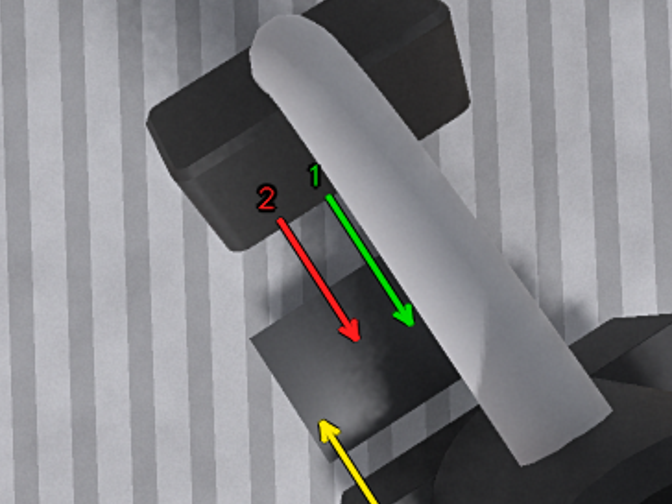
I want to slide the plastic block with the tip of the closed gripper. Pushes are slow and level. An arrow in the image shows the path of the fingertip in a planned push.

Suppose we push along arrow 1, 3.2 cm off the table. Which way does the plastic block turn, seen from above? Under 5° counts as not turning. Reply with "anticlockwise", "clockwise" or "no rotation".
clockwise
